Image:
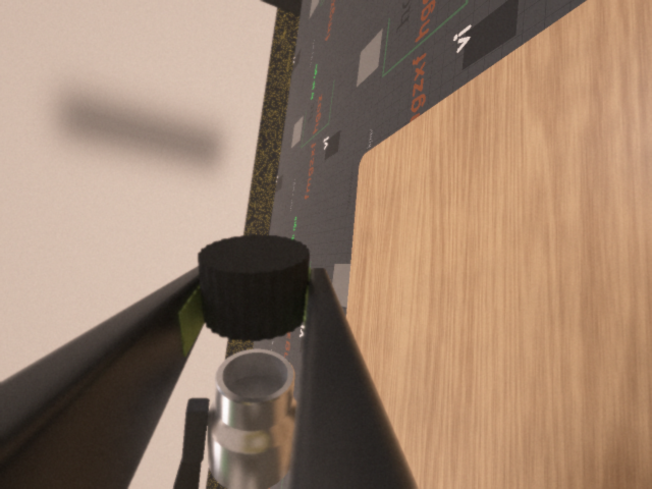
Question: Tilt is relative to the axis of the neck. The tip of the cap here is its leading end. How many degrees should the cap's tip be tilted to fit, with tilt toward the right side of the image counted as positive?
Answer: -4°
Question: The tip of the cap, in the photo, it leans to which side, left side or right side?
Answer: right
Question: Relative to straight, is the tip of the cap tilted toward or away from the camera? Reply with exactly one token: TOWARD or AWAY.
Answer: TOWARD
